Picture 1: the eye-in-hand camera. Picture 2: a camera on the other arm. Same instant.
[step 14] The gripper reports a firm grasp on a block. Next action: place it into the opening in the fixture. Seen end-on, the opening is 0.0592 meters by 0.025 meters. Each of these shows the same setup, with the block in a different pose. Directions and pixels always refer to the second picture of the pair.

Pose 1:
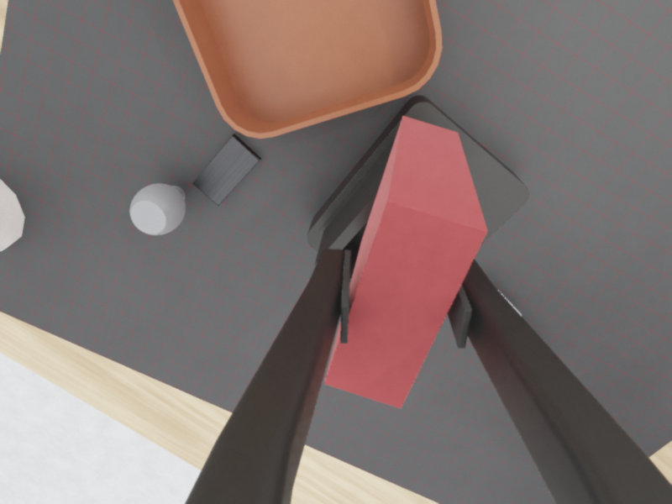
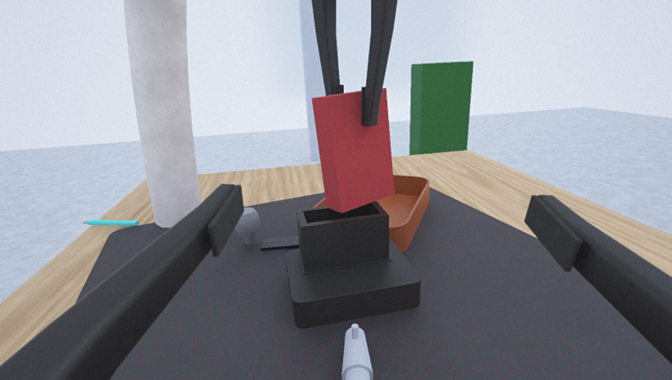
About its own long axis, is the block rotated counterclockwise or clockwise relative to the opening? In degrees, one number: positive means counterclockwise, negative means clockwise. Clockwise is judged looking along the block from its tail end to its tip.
22
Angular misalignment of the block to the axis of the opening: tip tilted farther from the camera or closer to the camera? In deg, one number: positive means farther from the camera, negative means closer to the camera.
-2
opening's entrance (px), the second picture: (340, 212)

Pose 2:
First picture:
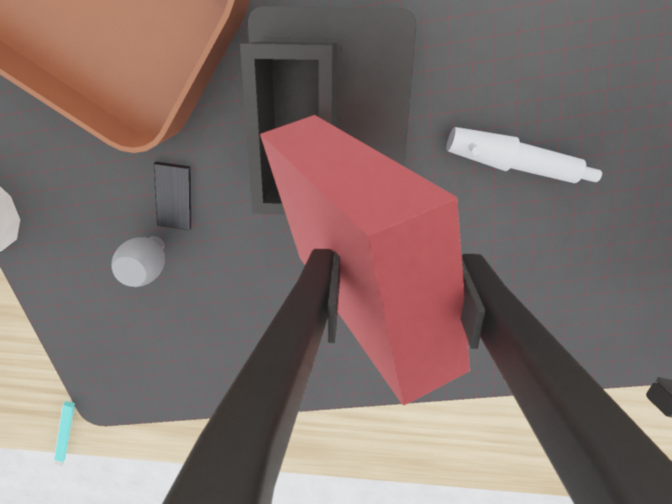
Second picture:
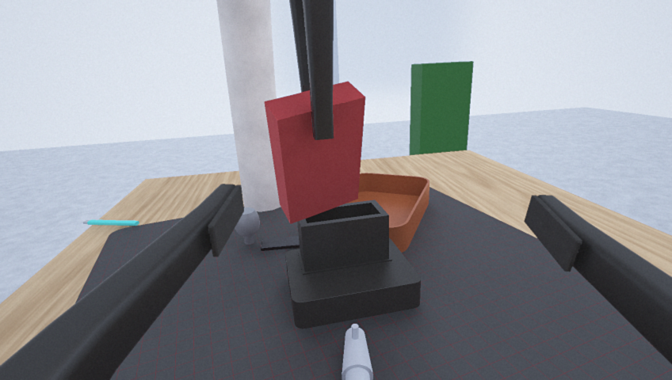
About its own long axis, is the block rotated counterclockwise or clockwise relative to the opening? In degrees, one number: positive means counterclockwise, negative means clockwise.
15
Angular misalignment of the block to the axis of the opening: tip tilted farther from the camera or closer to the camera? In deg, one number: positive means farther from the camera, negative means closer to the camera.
25
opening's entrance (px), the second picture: (340, 212)
